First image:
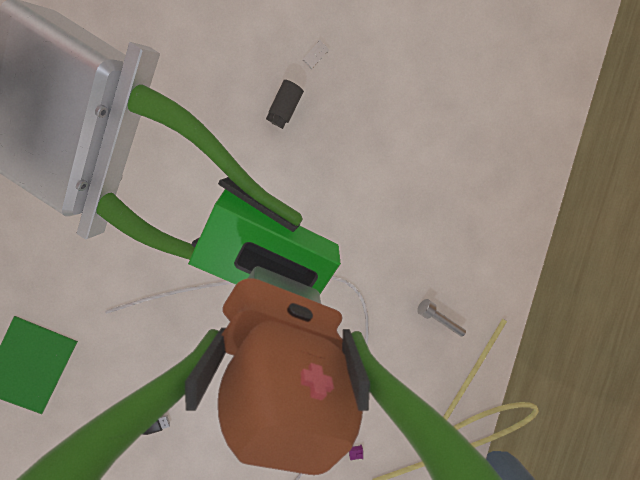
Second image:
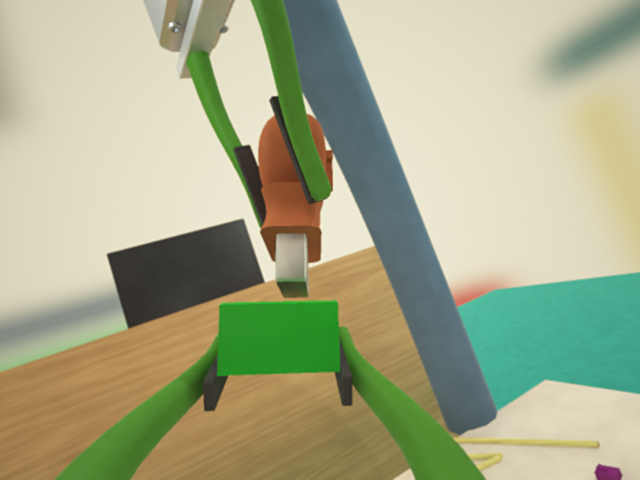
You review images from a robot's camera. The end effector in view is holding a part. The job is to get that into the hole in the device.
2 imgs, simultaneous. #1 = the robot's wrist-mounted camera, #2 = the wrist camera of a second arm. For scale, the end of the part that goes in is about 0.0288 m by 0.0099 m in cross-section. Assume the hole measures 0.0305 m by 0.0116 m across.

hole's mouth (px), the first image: (276, 270)
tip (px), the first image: (282, 286)
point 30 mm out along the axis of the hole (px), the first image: (267, 319)
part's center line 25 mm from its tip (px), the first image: (286, 334)
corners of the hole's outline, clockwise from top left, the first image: (247, 242), (317, 274), (303, 295), (235, 265)
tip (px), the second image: (293, 290)
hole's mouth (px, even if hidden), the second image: (284, 303)
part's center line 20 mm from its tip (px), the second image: (293, 236)
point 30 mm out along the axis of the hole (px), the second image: (283, 215)
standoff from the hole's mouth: 4.3 mm
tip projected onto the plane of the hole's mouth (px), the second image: (293, 302)
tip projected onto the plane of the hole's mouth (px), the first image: (283, 280)
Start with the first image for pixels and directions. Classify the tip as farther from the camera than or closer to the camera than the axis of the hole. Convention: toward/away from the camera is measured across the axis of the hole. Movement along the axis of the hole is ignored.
farther
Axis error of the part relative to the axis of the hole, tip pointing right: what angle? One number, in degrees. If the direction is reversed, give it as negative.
-8
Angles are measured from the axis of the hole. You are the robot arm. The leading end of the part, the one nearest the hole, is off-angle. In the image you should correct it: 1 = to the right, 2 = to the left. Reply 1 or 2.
1
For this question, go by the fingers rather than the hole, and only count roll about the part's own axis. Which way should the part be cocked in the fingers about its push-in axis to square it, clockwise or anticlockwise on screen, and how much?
anticlockwise, 30°
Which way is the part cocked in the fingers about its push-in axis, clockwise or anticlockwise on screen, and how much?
clockwise, 30°
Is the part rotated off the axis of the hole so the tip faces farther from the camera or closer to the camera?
closer
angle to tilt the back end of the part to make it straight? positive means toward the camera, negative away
+3°
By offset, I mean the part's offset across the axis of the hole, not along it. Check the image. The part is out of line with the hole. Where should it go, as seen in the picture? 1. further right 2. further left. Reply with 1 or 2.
2
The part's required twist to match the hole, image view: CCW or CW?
CCW
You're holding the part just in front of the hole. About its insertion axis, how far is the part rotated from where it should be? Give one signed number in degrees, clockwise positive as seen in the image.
+3°
